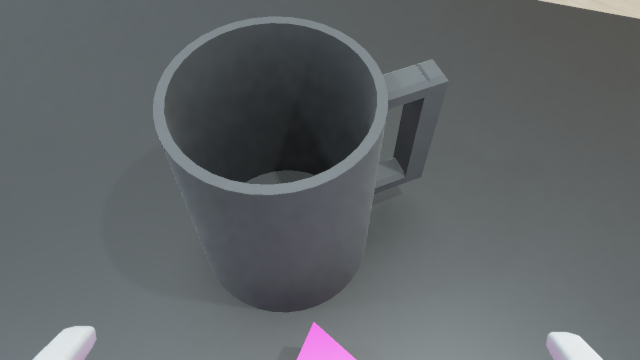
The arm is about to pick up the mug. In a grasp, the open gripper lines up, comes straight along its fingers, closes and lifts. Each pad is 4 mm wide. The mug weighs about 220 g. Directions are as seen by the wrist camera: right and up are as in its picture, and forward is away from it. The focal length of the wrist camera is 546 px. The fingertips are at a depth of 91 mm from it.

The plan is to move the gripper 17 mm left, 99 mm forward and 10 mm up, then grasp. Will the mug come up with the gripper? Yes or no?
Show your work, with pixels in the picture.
Open fingertips: (163, 225) and (378, 228)
Their height above the table: 61 mm
Way in: clear.
The fingers overlap it by 13 mm from their tips.
They meet a corner or a slope.
That's too steep for friction to hold.
Answer: No

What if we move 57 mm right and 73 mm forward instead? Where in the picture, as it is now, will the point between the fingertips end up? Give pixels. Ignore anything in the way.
(509, 267)
